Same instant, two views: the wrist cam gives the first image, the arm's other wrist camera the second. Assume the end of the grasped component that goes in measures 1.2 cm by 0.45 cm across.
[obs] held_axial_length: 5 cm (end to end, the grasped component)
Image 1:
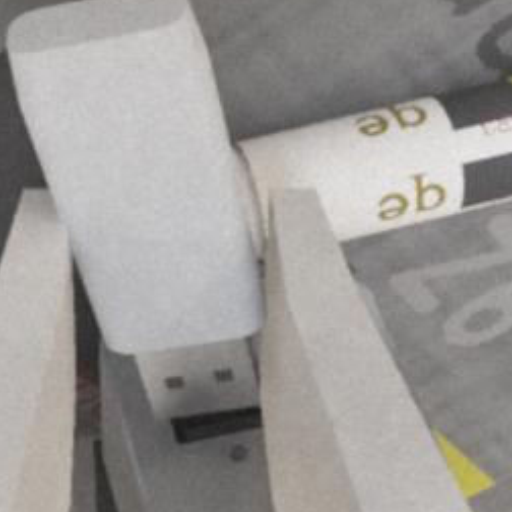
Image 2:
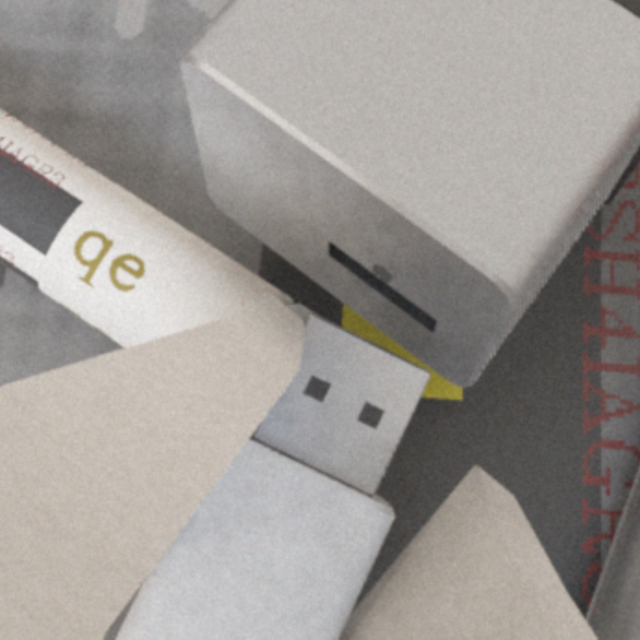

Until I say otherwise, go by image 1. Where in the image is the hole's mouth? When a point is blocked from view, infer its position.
(225, 416)
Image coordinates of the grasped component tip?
(209, 398)
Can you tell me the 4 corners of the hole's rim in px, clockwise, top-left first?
(166, 410), (271, 388), (283, 422), (177, 445)
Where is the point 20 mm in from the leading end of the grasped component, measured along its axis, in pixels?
(170, 267)
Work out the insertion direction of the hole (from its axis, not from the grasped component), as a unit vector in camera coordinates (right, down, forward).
[0.01, 0.57, 0.82]
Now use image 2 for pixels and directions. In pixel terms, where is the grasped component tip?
(368, 340)
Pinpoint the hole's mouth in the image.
(381, 287)
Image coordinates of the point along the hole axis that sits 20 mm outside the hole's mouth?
(243, 465)
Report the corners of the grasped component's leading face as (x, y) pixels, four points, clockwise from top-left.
(306, 310), (311, 312), (432, 372), (423, 368)
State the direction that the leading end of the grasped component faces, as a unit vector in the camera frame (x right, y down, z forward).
[0.44, -0.88, 0.17]
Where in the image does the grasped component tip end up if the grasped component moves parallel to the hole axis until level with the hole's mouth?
(399, 300)
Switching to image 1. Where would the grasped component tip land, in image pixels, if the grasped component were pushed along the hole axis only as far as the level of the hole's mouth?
(207, 421)
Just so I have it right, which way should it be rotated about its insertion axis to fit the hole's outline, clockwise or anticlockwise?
Anticlockwise
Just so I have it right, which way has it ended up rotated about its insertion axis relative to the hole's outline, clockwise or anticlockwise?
Clockwise
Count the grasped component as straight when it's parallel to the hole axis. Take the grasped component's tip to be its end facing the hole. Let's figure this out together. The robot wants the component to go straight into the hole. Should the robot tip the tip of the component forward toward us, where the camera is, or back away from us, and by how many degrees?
Back away from us, 8 degrees.
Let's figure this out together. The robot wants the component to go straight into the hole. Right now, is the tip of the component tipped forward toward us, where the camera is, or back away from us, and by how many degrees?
Forward toward us, 8 degrees.
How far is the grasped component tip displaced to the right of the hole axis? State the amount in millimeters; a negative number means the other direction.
-1.9
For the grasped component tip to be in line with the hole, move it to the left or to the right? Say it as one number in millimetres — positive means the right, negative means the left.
1.9
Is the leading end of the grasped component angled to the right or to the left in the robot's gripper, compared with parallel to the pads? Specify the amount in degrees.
Right, 13°
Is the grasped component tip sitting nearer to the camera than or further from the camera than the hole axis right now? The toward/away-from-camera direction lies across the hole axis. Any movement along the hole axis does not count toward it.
Nearer
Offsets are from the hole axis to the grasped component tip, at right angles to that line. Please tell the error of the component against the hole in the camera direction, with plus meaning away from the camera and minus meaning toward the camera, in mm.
-0.9 mm
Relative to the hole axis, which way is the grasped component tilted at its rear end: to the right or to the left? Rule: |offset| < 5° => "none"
Left
